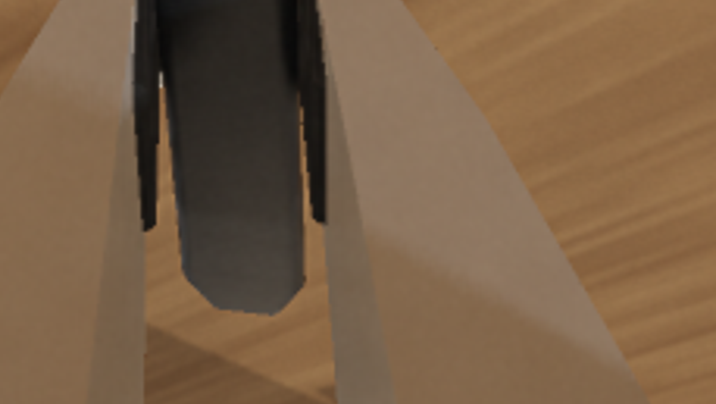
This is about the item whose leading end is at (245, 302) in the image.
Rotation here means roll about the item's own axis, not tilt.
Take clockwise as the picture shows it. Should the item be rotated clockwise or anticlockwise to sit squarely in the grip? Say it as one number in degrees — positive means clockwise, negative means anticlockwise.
-12
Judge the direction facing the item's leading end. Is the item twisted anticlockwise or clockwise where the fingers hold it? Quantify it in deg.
12° anticlockwise
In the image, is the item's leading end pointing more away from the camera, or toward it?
away
